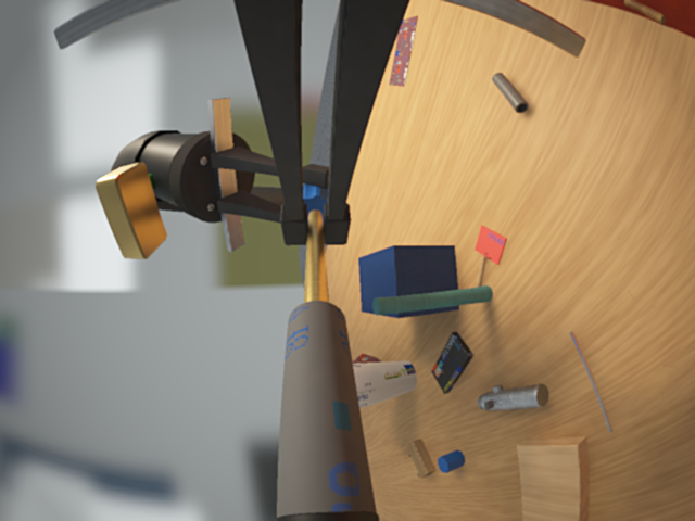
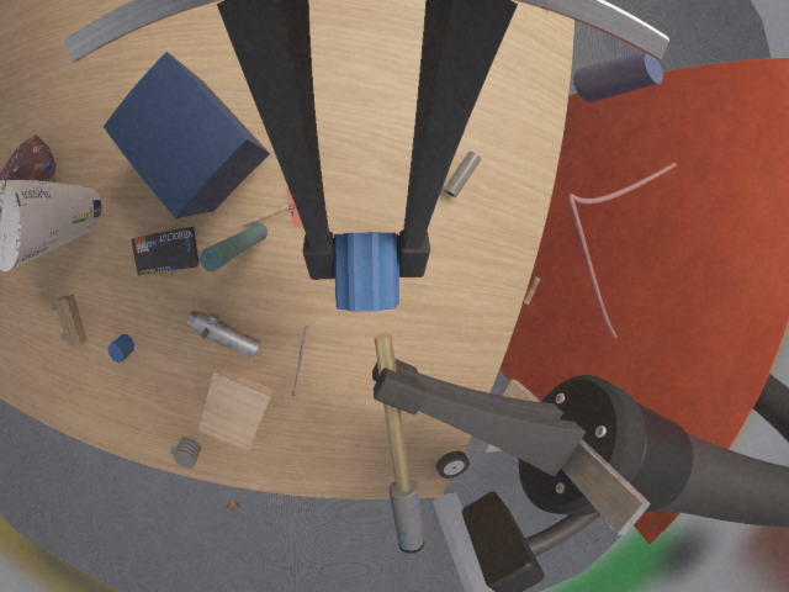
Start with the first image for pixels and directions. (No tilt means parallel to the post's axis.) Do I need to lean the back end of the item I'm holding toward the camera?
No.
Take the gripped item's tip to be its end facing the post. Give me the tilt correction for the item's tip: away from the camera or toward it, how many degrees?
Toward the camera, 6°
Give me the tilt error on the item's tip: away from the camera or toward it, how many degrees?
Away from the camera, 6°
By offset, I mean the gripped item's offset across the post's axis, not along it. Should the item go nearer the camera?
Yes
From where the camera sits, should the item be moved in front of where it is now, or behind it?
in front
